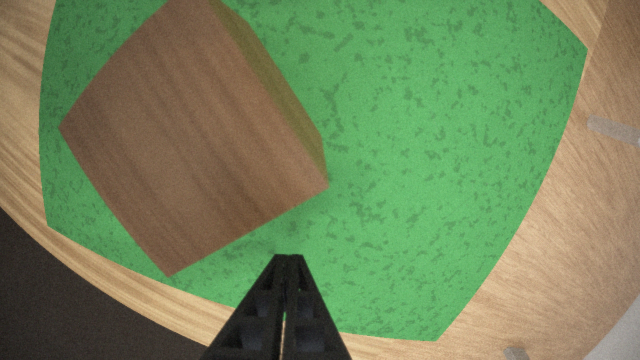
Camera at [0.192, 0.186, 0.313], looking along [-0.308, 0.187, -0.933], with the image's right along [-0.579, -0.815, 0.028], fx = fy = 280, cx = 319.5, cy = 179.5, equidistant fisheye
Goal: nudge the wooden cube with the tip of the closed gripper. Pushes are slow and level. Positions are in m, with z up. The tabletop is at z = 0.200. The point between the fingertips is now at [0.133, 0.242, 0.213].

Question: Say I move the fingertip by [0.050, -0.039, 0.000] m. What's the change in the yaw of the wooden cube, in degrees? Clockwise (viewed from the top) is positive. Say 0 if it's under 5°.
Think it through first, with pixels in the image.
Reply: The push goes from [289, 267] to [290, 123].
In the image, it goes mostly up.
The center of mass is at [205, 128]. Projected to the push's height, it's at [219, 121].
The push's line passes right of the center of mass.
Pushing up, right of the center of mass, turns it counterclockwise.
Answer: -27

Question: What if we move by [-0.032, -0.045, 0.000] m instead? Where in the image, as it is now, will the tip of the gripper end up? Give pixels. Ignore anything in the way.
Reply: [407, 263]

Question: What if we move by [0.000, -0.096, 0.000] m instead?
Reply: [474, 147]

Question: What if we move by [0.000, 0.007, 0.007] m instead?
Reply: [276, 284]
